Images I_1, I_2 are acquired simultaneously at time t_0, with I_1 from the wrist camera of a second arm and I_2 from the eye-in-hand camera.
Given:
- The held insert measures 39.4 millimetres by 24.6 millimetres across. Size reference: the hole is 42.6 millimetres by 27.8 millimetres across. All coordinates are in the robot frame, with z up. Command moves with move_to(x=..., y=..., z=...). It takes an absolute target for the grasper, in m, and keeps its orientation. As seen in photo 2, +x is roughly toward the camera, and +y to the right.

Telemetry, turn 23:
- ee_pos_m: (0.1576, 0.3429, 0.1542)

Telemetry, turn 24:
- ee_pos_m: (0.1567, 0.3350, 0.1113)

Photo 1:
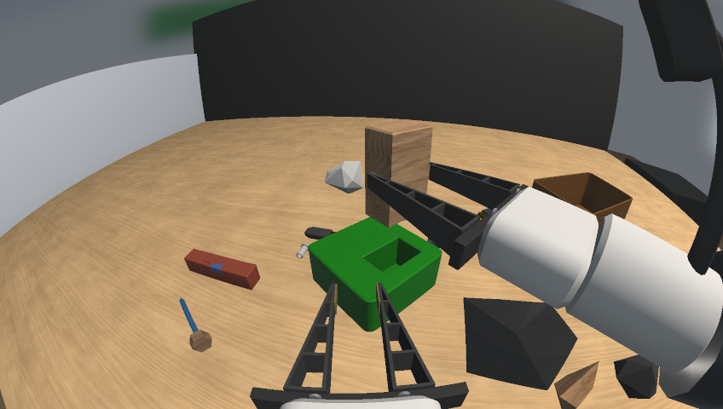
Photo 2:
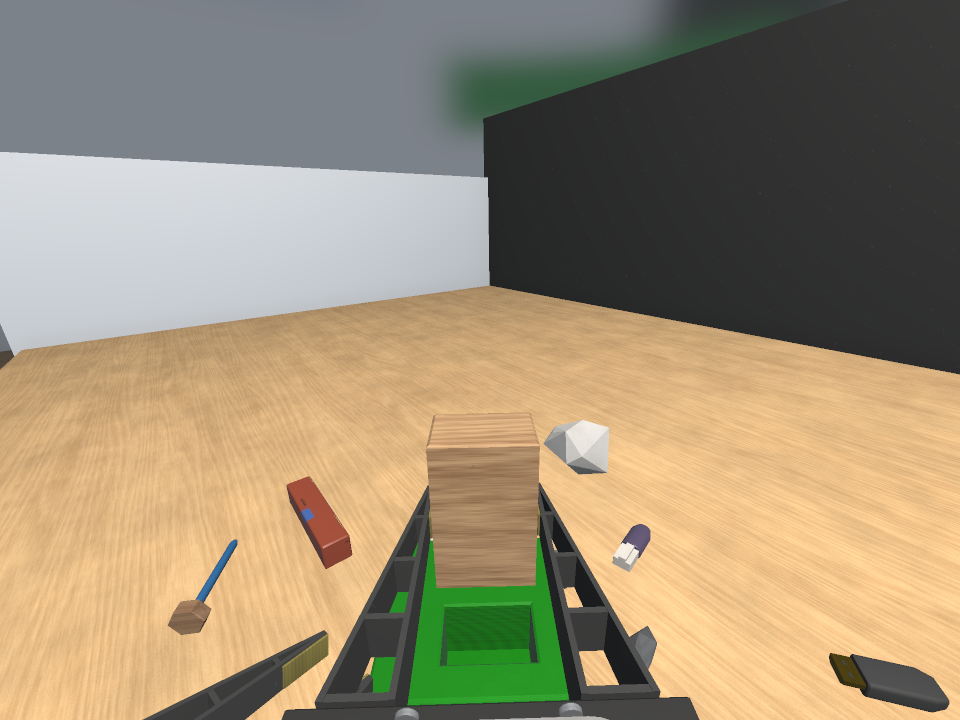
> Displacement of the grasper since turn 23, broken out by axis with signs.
(-0.0009, -0.0079, -0.0429)

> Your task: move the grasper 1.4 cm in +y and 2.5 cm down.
move_to(x=0.1567, y=0.3490, z=0.0863)
